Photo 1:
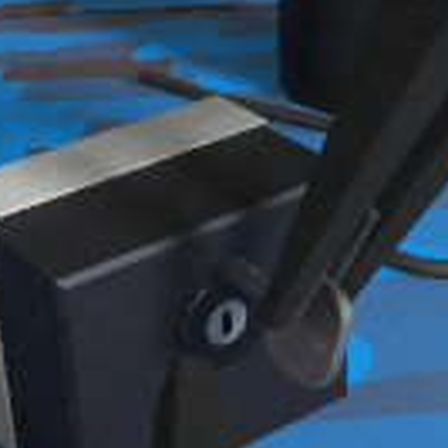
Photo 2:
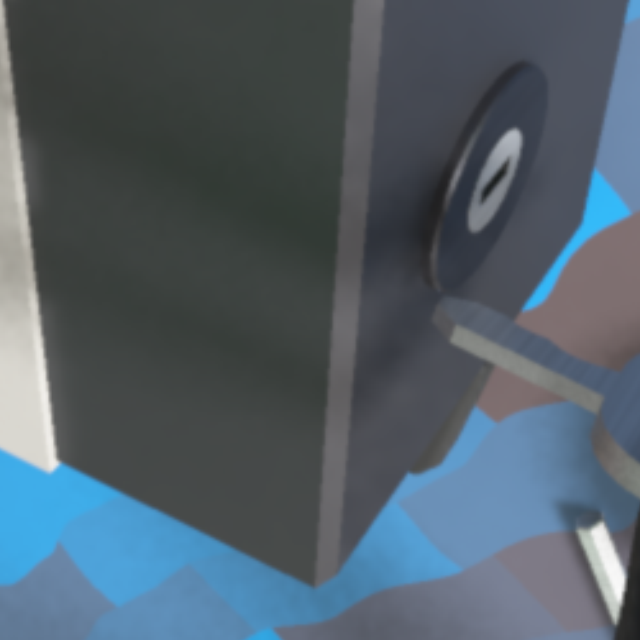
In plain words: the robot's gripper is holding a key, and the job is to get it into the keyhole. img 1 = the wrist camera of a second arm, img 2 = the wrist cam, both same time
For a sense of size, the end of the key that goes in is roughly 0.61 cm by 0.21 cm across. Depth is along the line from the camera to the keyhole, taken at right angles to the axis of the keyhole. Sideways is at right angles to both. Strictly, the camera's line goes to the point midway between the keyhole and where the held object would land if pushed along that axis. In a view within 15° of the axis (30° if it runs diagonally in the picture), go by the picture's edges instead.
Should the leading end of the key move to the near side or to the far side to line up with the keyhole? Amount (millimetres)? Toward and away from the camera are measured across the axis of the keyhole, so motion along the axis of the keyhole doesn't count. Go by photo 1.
14.6 mm to the far side

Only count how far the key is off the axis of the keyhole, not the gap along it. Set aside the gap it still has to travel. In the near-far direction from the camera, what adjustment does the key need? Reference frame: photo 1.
Move it farther from the camera.

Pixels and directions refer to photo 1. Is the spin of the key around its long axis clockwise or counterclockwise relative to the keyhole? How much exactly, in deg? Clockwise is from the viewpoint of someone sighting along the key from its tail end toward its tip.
Can't tell exactly from this view: probably between 39.0° clockwise and 7.0° clockwise. A closer look or another angle would help.

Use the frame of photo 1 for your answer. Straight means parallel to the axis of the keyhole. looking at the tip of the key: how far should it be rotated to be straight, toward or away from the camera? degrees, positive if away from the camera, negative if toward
-1.8°

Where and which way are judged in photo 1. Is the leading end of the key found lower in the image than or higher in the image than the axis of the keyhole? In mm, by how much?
11.8 mm higher

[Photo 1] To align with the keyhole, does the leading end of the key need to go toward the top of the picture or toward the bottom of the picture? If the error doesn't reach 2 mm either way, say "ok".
down
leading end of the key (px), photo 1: (228, 264)
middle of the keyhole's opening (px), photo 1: (227, 322)
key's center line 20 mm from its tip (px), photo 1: (277, 302)
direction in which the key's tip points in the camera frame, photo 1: [-0.49, -0.38, 0.79]
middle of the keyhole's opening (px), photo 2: (494, 180)
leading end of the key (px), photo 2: (438, 308)
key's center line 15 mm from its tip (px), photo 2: (573, 373)
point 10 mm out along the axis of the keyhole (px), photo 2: (577, 215)
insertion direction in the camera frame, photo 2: [-0.91, -0.37, 0.18]
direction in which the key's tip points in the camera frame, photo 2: [-0.90, -0.41, 0.13]
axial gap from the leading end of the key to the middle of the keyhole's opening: 3.4 mm
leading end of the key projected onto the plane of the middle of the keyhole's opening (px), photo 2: (408, 294)
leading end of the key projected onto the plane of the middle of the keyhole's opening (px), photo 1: (220, 258)

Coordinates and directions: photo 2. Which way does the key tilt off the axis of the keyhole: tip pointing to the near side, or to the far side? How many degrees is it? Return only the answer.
3.1° to the near side
